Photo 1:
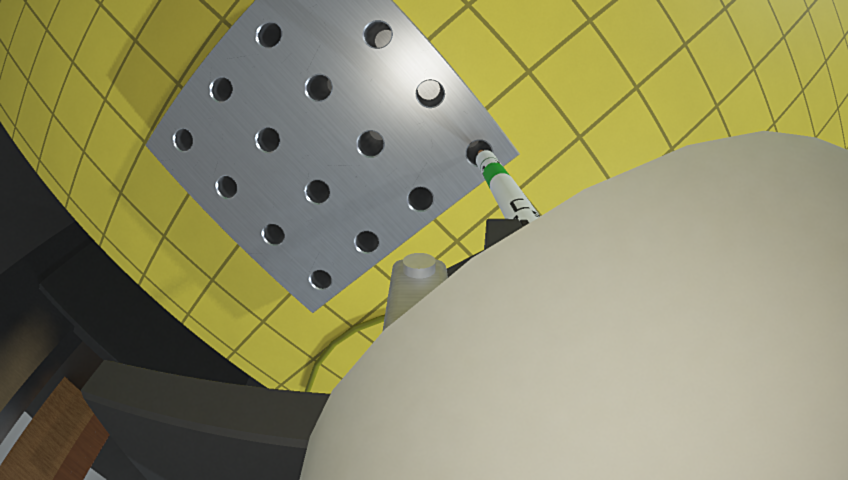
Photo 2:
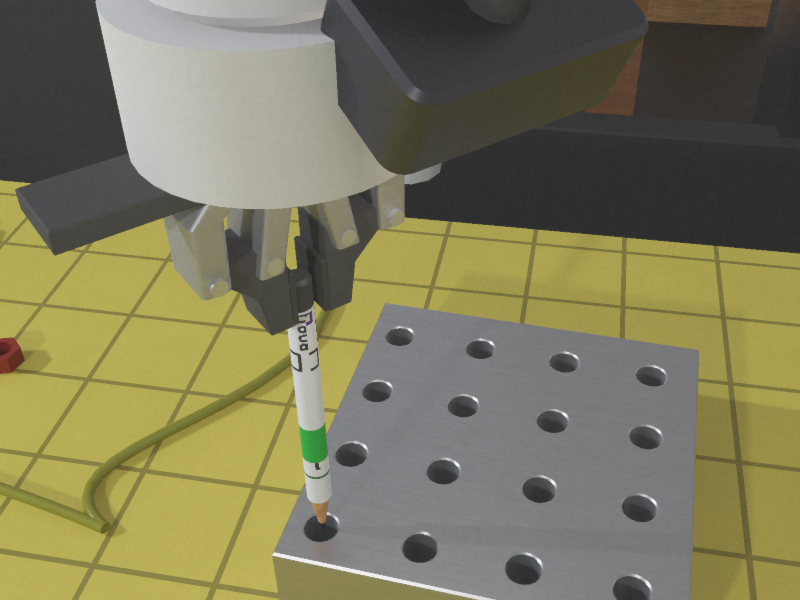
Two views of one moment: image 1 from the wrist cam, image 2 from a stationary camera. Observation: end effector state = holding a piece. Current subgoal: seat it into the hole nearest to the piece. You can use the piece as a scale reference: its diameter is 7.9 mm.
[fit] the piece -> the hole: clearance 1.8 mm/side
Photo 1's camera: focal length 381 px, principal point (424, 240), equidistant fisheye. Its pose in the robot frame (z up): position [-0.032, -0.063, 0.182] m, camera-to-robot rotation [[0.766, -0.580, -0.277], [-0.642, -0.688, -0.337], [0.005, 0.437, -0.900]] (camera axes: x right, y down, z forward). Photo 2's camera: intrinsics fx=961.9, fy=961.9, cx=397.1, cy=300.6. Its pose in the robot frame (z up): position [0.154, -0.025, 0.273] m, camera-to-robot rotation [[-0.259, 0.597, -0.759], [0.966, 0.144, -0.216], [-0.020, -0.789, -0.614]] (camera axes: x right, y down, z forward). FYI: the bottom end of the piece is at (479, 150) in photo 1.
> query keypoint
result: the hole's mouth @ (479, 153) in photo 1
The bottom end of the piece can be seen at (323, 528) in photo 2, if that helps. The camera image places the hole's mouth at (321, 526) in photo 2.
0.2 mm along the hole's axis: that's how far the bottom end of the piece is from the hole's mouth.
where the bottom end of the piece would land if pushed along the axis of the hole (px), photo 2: (323, 529)
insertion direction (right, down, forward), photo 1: [0.00, -0.44, 0.90]
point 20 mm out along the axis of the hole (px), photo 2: (316, 486)
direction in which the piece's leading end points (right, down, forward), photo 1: [0.00, -0.44, 0.90]

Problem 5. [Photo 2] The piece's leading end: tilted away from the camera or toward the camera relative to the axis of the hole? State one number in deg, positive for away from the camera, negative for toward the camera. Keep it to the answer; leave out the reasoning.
-0.1
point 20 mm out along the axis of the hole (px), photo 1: (486, 164)

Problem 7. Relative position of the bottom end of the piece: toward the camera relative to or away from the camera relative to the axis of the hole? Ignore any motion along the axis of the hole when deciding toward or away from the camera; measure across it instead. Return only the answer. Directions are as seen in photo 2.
toward
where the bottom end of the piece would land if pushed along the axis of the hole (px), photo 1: (479, 150)
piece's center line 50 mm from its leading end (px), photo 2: (311, 421)
